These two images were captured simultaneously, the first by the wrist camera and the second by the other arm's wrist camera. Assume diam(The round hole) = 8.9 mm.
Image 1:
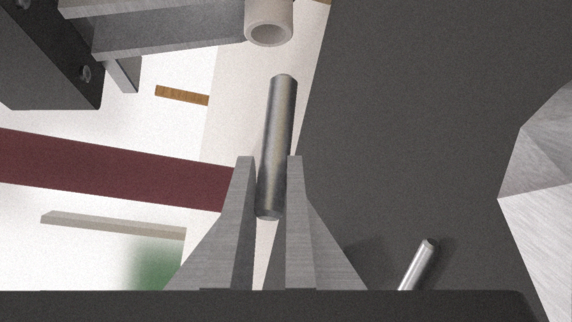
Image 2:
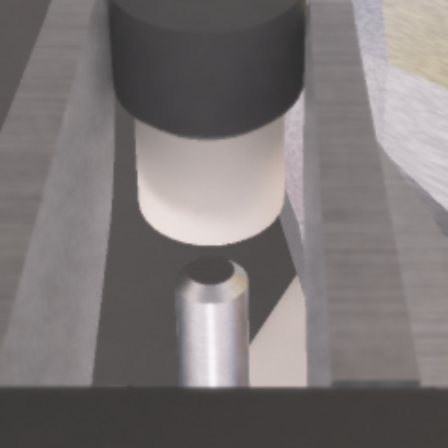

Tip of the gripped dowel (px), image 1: [284, 78]
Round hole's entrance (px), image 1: [268, 34]
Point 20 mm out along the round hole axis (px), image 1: [267, 106]
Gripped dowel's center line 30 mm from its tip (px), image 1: [270, 196]
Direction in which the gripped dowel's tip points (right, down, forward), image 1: [0.10, -0.94, 0.33]
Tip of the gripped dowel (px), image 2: [210, 270]
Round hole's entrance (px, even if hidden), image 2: [211, 199]
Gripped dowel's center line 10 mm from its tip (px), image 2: [213, 353]
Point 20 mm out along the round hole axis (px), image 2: [214, 361]
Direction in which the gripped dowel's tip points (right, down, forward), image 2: [0.00, -0.88, -0.48]
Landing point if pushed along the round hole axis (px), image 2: [208, 169]
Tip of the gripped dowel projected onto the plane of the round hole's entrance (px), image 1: [284, 35]
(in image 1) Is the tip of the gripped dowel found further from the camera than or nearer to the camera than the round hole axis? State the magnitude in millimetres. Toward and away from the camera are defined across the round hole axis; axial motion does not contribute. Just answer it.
0 mm
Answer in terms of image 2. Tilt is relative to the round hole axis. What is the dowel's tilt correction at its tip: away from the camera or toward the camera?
The tip needs 6° toward the camera.
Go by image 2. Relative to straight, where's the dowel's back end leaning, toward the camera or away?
It's leaning toward the camera.
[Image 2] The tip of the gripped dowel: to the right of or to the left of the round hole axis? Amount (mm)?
0 mm
